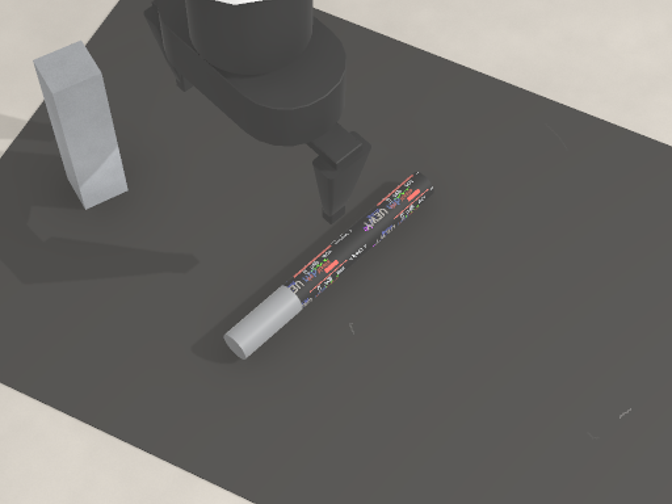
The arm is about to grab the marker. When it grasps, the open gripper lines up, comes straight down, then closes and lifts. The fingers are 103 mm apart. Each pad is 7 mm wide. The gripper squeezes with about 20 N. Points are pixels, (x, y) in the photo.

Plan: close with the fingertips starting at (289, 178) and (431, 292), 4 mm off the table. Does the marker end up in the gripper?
Yes
